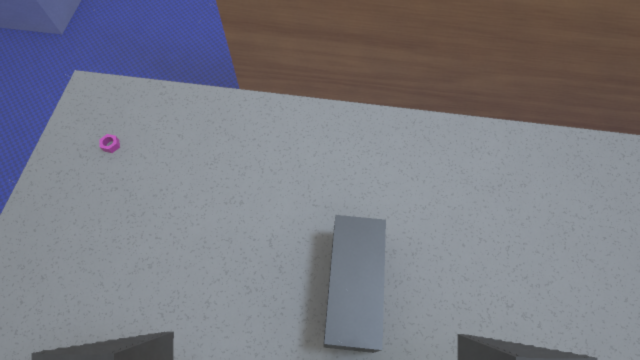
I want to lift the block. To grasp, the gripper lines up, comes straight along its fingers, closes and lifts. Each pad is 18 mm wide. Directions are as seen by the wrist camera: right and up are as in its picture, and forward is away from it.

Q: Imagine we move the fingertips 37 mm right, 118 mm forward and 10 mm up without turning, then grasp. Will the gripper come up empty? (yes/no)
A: no

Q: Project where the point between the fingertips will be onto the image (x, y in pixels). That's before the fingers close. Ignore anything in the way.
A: [373, 263]

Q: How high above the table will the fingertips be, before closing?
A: 15 mm
